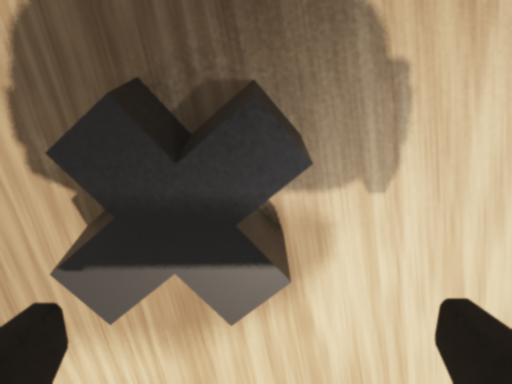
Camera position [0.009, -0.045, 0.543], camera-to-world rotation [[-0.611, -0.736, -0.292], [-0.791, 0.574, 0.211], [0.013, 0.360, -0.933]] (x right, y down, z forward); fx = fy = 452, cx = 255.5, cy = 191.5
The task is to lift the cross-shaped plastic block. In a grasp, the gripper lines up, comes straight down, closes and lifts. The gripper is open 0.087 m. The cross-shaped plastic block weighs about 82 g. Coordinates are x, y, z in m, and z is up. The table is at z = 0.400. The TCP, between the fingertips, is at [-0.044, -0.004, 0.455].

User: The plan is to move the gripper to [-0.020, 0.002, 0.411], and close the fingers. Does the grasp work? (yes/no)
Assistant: yes
